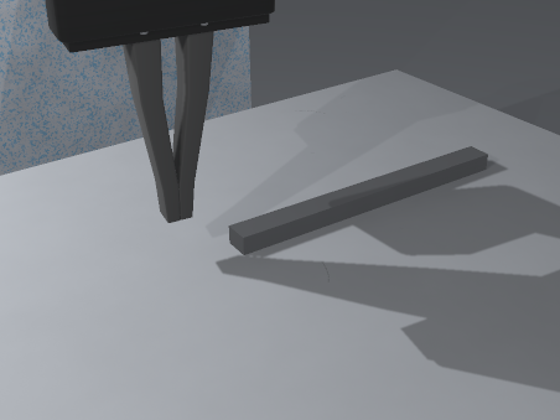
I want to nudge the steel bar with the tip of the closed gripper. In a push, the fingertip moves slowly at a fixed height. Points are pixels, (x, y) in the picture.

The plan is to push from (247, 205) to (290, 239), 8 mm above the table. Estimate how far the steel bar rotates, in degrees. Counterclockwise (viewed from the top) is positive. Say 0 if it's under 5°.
16

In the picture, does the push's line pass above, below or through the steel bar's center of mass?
Below it

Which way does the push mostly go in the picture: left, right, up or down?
right
